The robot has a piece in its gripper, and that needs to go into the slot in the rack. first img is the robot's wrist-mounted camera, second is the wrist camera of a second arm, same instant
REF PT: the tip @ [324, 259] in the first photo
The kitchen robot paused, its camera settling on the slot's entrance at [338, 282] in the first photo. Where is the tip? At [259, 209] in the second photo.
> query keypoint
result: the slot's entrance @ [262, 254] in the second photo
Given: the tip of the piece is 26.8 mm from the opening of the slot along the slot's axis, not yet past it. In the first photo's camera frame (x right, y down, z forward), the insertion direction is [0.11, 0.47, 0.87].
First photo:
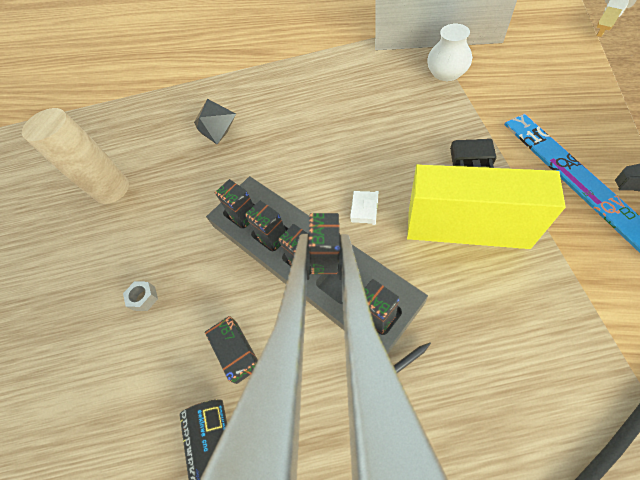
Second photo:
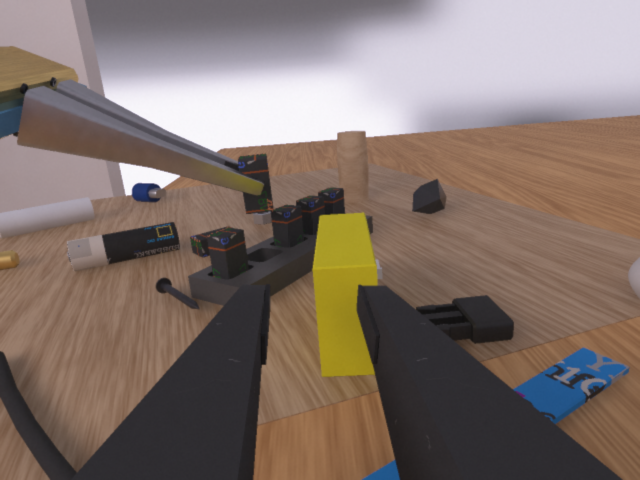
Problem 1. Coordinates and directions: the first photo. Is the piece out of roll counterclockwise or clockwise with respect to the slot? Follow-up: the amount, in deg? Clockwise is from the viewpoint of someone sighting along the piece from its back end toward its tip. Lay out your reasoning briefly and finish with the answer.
Across its tip, its midline runs from [312, 259] to [336, 259]
Matched to the slot, that would run from [316, 268] to [331, 251]
So it's rolled about 50° clockwise
=> clockwise, 50 deg
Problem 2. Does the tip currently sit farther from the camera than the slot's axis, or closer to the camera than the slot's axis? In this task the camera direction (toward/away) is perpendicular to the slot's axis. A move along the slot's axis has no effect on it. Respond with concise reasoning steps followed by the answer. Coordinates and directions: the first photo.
The first photo: tip at [324, 259], slot at [338, 282]
The second photo: tip at [259, 209], slot at [262, 254]
Let g be the gap along the axis, d the offset away from the first photo's camera, and s the offset to the right in the first photo
s ≈ -4.4 mm
In the first photo it looks 12.6 mm out along the axis: 0.39 g + 0.92 d + 0.03 s = 12.6
In the second photo it looks 26.9 mm out along the axis: 0.94 g + 0.05 d - 0.32 s = 26.9
Solving: g = 27.0 mm, d = 2.4 mm
=> farther
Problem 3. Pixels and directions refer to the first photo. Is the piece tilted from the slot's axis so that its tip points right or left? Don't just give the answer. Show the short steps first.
Tip at [324, 259]
30 mm back along its center line: [324, 230]
If it were straight, that would be at [316, 229]
The difference has a component of 7.6 px right
At about 2.34 px/mm, that's 7.6 / 2.34 = 3.2 mm
Its back end leans asin(3.2 / 30) = 6° that way, so its tip points left
=> left
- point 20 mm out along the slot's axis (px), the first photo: [335, 268]
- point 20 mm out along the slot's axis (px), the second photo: [258, 222]
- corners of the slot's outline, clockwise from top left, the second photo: [238, 258], [262, 247], [285, 250], [262, 262]
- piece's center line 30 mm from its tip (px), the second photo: [252, 159]
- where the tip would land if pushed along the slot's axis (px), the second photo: [264, 251]
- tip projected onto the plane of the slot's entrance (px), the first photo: [329, 280]
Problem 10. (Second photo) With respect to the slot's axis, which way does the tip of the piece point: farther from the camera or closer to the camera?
farther
